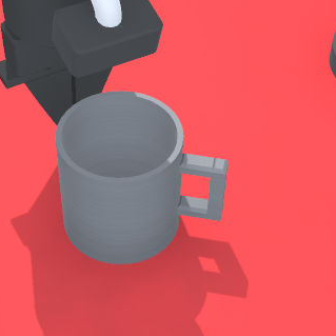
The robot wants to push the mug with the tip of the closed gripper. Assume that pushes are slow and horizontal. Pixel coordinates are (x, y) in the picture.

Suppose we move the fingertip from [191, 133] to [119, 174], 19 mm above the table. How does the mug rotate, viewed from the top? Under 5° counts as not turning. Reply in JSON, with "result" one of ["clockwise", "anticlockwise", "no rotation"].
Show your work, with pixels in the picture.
In the picture, it goes mostly left.
The center of mass is at [130, 186]. Projected to the push's height, it's at [130, 200].
The push's line passes above the center of mass.
Pushing left, above the center of mass, turns it counterclockwise.
Answer: {"result": "anticlockwise"}
